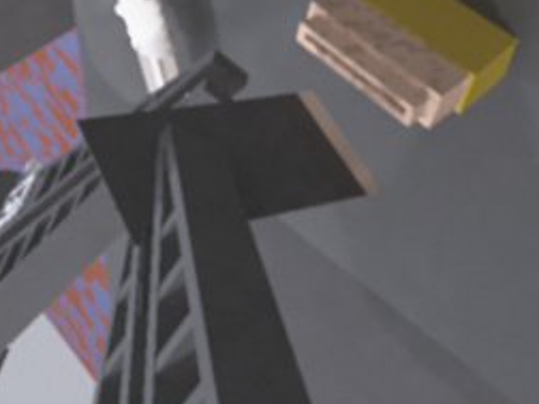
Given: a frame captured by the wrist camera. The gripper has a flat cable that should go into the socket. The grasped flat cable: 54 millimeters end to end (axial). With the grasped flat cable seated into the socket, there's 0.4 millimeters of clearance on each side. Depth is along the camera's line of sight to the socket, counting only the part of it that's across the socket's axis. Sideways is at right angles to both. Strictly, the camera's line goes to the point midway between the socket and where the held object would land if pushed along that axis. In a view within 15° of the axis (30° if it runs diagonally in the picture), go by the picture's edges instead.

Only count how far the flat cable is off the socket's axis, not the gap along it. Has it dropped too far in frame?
Yes
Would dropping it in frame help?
No
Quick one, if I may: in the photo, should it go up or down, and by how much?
Up, 10 mm
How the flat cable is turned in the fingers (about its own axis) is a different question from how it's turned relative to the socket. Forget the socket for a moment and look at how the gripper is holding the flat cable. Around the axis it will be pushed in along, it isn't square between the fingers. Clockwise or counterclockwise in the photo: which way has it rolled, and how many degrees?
clockwise, 4 degrees
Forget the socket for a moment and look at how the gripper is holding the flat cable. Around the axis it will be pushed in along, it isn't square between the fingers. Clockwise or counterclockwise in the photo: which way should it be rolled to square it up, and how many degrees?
counterclockwise, 4 degrees
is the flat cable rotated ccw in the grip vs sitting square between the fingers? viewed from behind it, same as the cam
no
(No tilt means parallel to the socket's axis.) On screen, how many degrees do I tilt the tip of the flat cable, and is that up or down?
18°, up
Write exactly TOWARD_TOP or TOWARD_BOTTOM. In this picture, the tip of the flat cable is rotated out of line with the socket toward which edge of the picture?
TOWARD_BOTTOM
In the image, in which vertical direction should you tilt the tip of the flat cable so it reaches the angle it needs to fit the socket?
Up
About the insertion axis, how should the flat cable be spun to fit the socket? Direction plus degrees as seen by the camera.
CCW 7°
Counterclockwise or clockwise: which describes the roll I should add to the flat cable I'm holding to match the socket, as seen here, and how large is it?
Counterclockwise, 7°.
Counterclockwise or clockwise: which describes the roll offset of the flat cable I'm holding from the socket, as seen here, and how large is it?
Clockwise, 7°.
